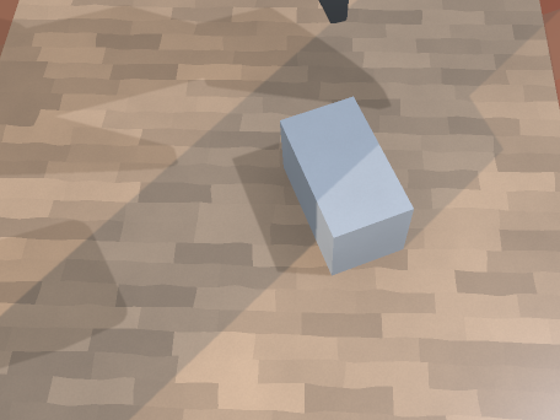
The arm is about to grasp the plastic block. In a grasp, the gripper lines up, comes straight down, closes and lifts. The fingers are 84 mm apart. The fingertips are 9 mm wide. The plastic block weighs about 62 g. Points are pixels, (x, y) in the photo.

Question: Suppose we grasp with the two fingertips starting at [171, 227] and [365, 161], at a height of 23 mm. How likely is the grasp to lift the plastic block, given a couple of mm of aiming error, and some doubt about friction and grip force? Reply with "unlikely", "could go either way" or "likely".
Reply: unlikely
